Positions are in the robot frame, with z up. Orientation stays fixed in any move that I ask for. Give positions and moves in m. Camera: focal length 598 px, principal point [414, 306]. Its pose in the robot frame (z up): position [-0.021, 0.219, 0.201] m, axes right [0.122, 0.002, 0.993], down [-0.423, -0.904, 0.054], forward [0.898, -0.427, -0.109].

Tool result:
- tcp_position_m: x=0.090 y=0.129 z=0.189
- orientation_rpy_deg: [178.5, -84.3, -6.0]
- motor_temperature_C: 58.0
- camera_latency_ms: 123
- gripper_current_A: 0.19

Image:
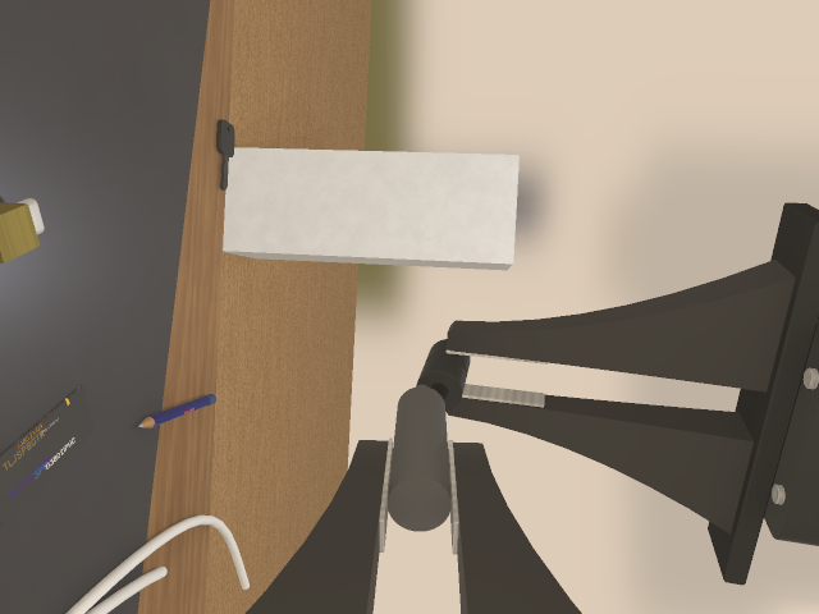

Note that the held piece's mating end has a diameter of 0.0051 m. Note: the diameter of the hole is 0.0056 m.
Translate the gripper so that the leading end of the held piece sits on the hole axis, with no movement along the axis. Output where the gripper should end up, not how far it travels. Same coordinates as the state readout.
x=0.090 y=0.129 z=0.194
